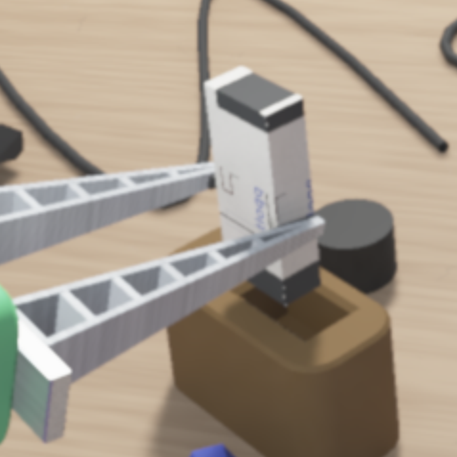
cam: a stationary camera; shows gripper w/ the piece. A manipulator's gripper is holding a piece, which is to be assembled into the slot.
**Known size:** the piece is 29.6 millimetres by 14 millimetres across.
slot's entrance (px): (293, 299)
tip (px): (273, 276)
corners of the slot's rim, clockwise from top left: (237, 290), (282, 264), (351, 308), (305, 336)
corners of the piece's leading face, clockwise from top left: (226, 267), (261, 248), (321, 285), (285, 306)
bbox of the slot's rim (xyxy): [237, 264, 351, 336]
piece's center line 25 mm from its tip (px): (265, 206)
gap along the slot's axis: 9.4 mm
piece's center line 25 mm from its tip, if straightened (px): (265, 207)
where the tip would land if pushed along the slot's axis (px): (276, 302)
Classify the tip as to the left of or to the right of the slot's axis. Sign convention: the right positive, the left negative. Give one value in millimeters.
-5.5
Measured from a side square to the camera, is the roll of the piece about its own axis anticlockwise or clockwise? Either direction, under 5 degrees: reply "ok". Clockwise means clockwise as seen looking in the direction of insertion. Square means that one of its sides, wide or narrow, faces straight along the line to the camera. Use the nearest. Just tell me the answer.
anticlockwise
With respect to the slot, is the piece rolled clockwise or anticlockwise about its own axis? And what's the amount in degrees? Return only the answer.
0 degrees
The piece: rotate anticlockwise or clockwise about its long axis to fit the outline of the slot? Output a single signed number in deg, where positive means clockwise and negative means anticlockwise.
0
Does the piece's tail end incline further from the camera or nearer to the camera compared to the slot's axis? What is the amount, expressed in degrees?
further, 1 degree
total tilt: 1 degree
